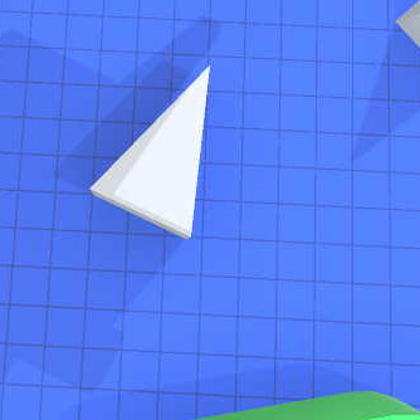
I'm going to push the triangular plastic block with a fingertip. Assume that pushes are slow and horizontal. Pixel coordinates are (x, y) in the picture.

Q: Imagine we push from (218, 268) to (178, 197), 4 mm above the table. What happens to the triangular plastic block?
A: It slides, and turns clockwise by about 20° (seen from above).
